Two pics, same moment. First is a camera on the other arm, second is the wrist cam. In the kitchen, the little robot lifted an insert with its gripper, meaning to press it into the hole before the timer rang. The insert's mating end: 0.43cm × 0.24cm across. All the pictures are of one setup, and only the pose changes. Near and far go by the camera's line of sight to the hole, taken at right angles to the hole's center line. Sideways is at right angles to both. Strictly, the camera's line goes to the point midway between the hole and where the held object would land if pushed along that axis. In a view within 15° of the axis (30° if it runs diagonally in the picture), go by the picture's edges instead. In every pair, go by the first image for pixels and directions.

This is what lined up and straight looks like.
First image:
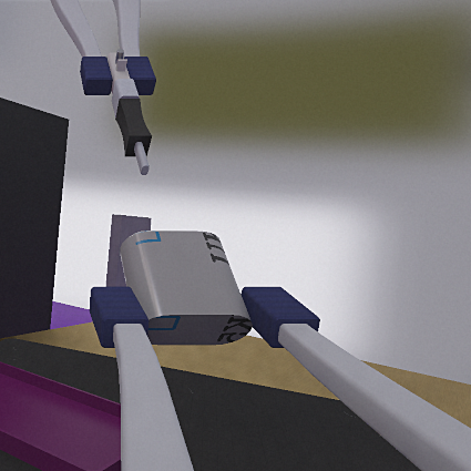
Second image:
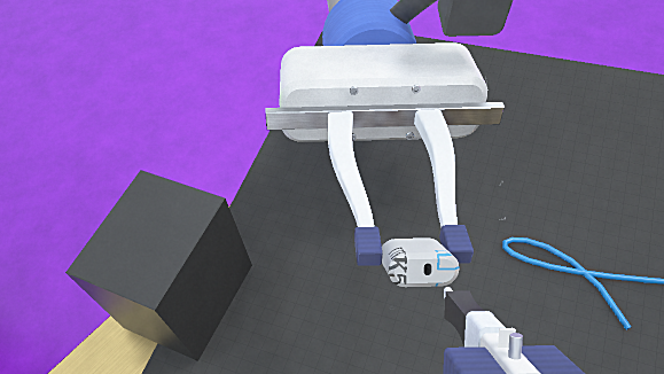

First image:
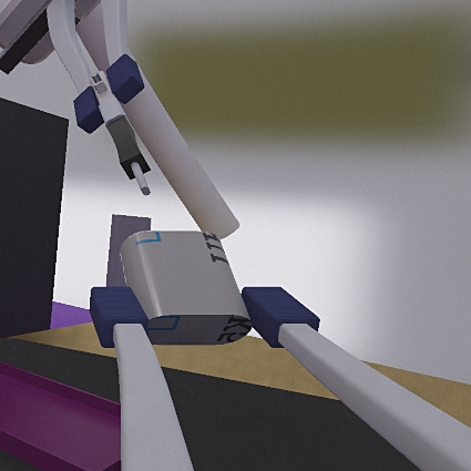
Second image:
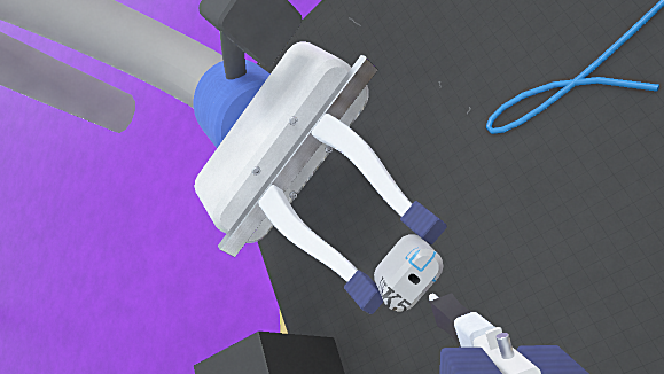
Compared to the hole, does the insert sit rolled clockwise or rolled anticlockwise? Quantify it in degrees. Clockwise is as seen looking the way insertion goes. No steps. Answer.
Clockwise, 32°

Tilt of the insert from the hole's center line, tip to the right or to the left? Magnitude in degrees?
Right, 5°

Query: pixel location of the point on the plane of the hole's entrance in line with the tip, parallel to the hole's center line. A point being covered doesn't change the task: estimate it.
(160, 245)

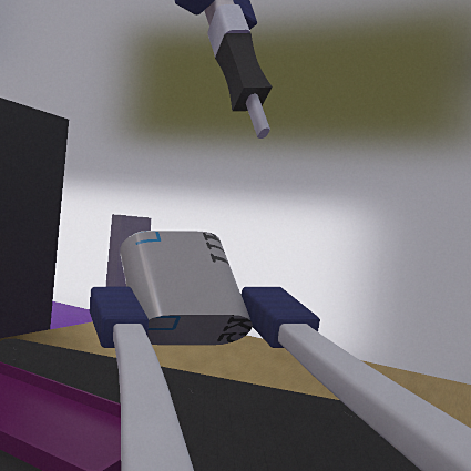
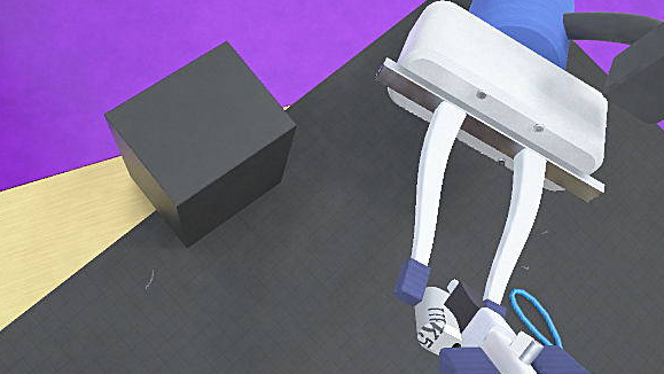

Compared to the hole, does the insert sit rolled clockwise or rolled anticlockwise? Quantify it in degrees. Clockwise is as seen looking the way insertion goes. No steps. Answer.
Clockwise, 2°

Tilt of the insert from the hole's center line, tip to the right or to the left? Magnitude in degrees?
Left, 6°

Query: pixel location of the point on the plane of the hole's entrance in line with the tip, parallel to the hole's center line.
(282, 165)

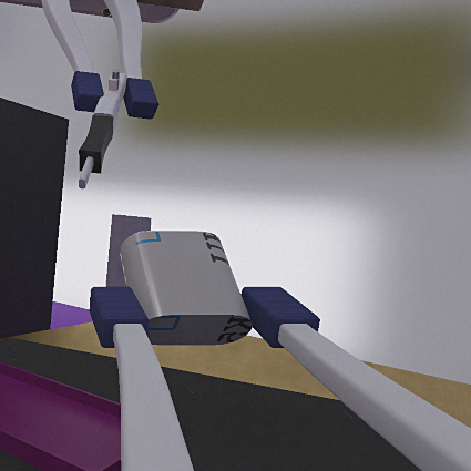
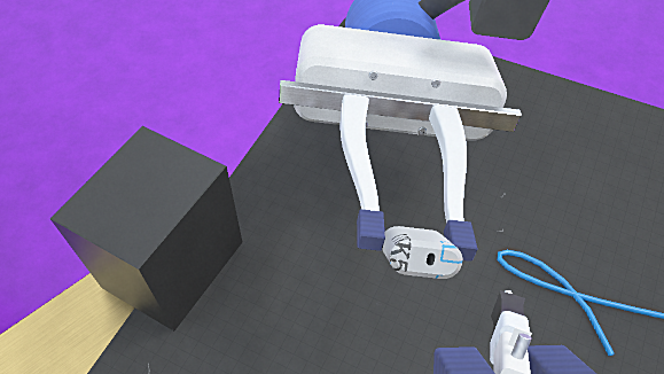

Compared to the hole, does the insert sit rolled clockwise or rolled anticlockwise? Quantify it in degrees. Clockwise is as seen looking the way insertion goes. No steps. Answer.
Clockwise, 7°

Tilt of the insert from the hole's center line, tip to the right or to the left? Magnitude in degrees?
Left, 18°

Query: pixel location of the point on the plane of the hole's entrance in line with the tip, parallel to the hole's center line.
(91, 248)

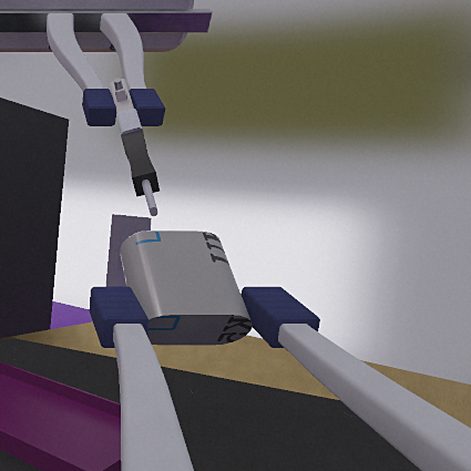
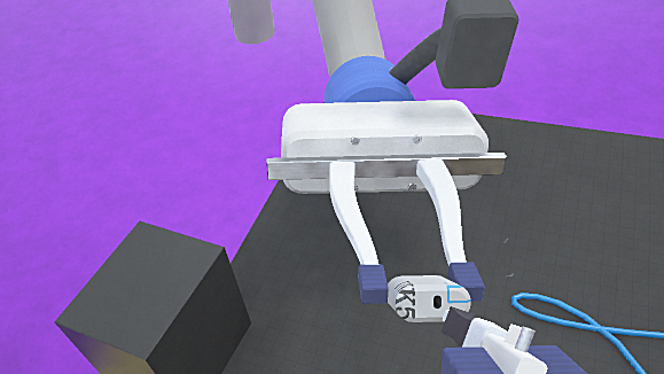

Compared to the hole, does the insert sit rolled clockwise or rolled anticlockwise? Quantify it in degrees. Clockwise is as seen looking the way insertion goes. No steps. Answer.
Clockwise, 20°

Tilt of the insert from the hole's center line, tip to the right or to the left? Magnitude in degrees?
0°

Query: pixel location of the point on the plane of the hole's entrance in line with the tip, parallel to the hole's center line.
(163, 245)
